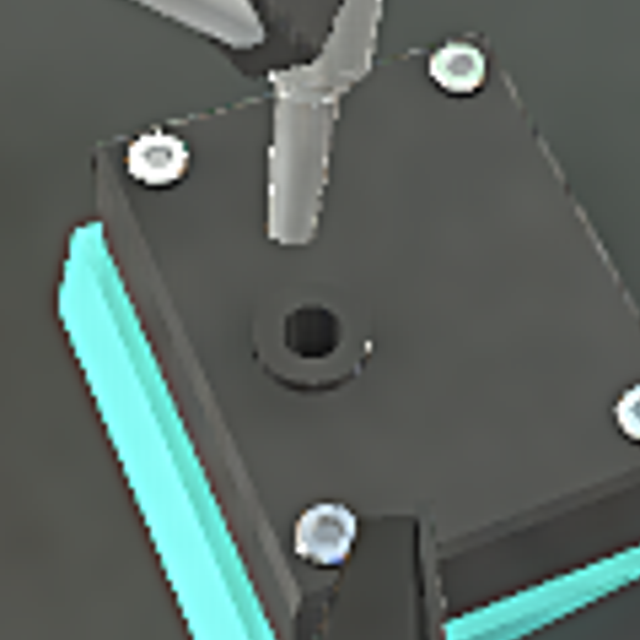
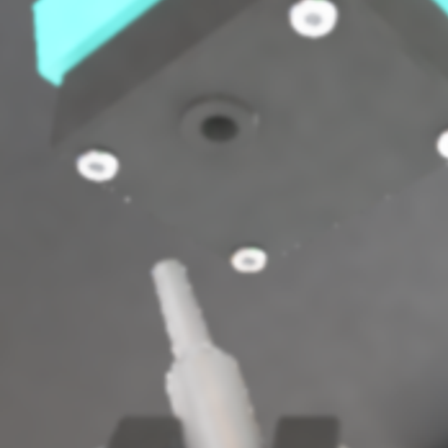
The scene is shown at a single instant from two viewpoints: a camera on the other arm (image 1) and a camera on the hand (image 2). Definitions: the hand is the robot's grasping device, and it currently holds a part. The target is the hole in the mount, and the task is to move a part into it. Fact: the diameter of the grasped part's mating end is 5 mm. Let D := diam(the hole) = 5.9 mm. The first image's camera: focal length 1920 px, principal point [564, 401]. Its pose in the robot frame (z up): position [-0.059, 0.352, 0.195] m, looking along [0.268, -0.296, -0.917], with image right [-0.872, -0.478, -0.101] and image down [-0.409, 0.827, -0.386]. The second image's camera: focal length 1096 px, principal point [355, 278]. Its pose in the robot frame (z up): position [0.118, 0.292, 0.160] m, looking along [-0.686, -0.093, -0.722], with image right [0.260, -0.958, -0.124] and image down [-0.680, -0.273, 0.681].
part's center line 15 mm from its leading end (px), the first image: [309, 80]

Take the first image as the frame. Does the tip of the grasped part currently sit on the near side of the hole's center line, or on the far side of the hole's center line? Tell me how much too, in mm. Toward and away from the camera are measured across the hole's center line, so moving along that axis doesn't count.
near side, 6 mm
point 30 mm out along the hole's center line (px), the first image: [316, 146]
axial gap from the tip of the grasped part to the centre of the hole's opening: 26 mm

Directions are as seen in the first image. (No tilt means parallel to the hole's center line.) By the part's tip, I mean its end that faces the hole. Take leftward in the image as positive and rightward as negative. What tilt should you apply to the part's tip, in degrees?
-5°

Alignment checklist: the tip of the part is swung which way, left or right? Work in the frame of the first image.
left
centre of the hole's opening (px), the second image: [219, 128]
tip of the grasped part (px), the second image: [167, 269]
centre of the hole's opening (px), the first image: [311, 332]
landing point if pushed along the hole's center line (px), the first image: [289, 383]
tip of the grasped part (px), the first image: [291, 229]
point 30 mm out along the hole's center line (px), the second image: [211, 293]

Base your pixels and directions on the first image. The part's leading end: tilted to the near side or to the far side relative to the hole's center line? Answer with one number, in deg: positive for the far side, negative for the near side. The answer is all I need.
-17

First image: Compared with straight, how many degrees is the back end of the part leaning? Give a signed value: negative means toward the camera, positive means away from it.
+17°
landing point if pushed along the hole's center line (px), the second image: [178, 128]

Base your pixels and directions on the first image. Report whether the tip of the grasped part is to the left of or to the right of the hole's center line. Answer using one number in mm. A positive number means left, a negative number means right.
2
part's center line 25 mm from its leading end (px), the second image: [217, 423]
